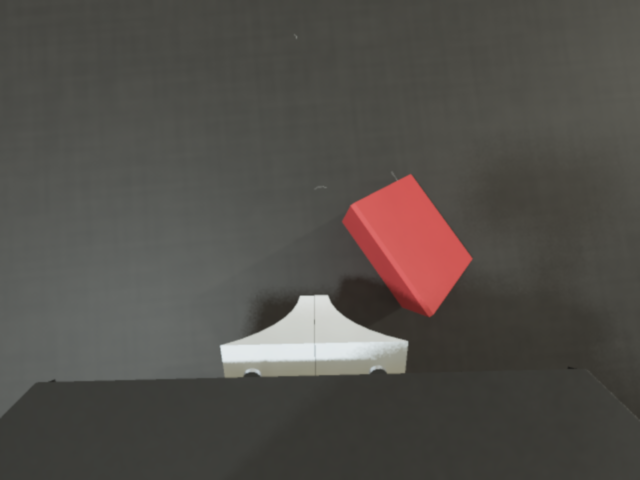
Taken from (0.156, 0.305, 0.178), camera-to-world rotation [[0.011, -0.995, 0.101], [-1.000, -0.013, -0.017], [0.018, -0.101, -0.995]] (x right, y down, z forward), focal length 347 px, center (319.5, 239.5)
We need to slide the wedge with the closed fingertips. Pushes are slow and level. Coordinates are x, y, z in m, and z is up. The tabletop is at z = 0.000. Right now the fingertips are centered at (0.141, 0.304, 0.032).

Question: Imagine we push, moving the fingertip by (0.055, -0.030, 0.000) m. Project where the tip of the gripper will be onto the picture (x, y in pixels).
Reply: (385, 182)

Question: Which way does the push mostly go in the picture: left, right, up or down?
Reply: up

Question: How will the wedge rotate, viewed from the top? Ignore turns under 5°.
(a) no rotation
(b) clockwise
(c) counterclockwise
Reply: b

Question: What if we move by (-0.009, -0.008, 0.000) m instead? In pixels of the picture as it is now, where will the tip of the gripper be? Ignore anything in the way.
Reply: (333, 332)

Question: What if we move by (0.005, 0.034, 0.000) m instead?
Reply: (231, 297)

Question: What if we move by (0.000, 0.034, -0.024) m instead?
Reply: (244, 305)

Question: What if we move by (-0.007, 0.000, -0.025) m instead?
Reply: (314, 319)
